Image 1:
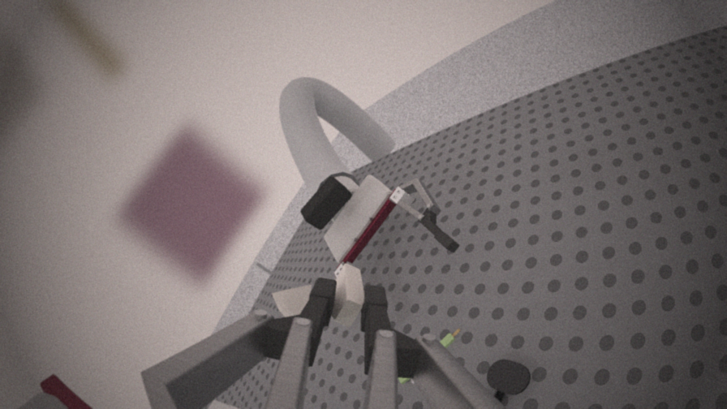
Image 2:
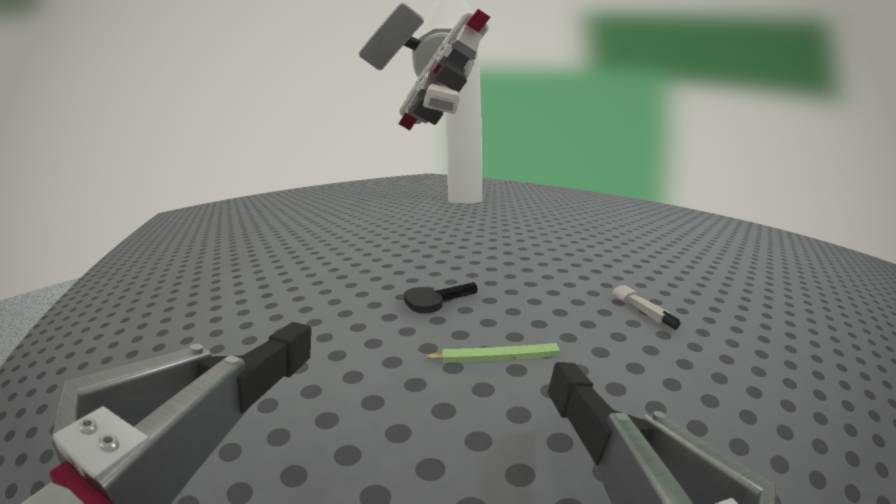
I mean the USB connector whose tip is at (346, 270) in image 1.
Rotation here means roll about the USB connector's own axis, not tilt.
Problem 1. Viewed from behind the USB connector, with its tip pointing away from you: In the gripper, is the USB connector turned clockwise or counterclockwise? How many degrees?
19° clockwise
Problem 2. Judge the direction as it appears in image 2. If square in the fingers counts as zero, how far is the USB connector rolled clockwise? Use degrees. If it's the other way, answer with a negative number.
-19
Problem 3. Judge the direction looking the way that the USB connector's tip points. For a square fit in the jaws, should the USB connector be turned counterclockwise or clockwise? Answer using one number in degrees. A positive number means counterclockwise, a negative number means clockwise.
+19
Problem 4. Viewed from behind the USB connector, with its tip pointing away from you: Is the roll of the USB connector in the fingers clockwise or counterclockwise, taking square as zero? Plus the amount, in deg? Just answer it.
19° clockwise
